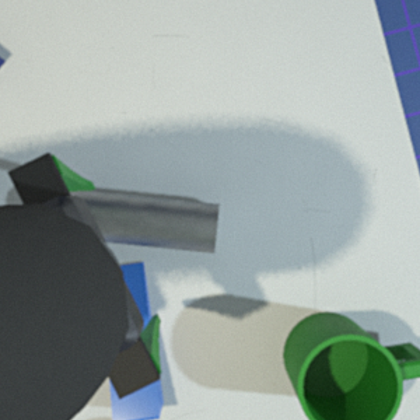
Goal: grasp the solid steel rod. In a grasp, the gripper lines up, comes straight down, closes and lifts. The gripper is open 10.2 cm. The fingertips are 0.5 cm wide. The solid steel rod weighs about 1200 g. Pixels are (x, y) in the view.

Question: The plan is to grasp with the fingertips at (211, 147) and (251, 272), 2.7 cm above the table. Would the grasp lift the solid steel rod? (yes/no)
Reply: no
